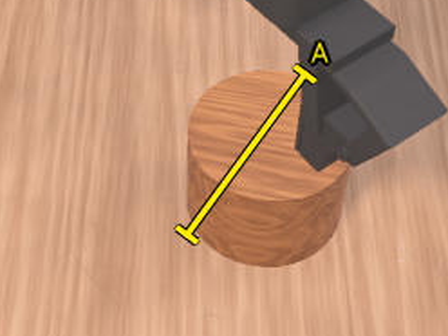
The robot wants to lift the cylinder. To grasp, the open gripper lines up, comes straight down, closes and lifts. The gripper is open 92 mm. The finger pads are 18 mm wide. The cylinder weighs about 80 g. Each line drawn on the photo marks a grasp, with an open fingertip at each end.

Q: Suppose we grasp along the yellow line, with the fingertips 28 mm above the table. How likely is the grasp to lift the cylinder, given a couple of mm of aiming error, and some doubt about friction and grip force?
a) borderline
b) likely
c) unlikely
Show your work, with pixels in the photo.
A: Open fingertips: (186, 234) and (304, 74)
Way in: clear.
The fingers overlap it by 16 mm from their tips.
Width at the pads: 61 mm
Once gripped, the pads press on it head-on.
Weight: about 80 g
Center of mass: (267, 167), 8 mm horizontally from the middle of where it's gripped
The pads can hold that.
Answer: b
